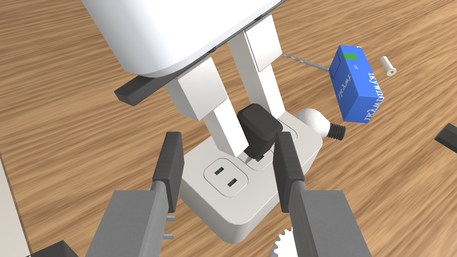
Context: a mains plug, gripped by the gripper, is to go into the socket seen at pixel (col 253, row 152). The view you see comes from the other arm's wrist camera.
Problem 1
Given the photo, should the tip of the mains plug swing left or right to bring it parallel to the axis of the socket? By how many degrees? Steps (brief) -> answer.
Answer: Tip at x=241, y=155
30 mm back along its center line: x=255, y=129
If it were straight, that would be at x=247, y=128
The difference has a component of 8.6 px right
At about 1.54 px/mm, that's 8.6 / 1.54 = 5.6 mm
Its upper end leans asin(5.6 / 30) = 11° that way, so its tip points left
Final answer: 11 degrees right

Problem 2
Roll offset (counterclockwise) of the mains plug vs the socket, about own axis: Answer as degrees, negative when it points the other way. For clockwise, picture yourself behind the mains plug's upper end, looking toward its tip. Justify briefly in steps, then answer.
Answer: Across its tip, its midline runs from x=234, y=148 to x=248, y=162
Matched to the socket, that would run from x=234, y=148 to x=248, y=162
So it's rolled about 0°
Final answer: 0

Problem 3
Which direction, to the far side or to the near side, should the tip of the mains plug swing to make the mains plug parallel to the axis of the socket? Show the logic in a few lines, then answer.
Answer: If it were straight, the mains plug would be seen about 36° from end-on
It's seen about 40° from end-on
Its upper end leans 40 - 36 = 4° to the far side, so its tip points to the near side
Final answer: far side

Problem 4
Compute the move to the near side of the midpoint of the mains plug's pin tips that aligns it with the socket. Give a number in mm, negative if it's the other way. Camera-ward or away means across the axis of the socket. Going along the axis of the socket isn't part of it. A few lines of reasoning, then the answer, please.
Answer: Tip at x=241, y=155, socket at x=253, y=152
Gap along the axis ≈ 3.3 mm
Pushed straight in, it lands at x=241, y=158
Its miss has a component of 8.0 px to the near side
Scale that way ≈ 1.09 px/mm
Offset = 8.0 / 1.09 = 7.3 mm
Final answer: -7.3

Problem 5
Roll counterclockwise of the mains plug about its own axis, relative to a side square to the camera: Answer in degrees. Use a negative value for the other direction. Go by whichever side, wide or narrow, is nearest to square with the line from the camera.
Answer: -19

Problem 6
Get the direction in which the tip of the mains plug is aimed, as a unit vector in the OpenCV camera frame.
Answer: [-0.28, 0.63, 0.73]

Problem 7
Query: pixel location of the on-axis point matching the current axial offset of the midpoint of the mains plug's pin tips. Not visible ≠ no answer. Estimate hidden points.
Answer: x=254, y=150
